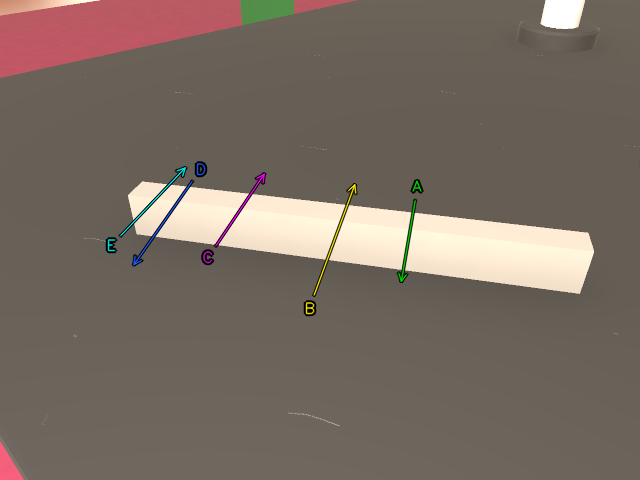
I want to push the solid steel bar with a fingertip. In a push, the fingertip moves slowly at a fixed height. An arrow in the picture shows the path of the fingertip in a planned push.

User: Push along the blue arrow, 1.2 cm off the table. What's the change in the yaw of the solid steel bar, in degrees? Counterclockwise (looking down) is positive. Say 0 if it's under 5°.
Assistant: 25
